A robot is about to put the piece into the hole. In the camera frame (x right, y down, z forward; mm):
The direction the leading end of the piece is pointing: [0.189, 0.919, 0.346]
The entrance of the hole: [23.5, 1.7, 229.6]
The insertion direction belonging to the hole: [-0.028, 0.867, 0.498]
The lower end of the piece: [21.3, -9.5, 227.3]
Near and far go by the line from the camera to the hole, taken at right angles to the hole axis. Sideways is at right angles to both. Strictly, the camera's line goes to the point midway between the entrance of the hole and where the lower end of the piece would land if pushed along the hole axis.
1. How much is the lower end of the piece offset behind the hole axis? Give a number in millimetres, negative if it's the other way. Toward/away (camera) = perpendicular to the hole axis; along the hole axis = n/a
3.3

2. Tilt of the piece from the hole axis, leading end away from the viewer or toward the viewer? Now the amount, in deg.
8° toward

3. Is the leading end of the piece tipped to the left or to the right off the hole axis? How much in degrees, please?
14° right

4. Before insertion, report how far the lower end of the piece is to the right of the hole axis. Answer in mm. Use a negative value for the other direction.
-3.0
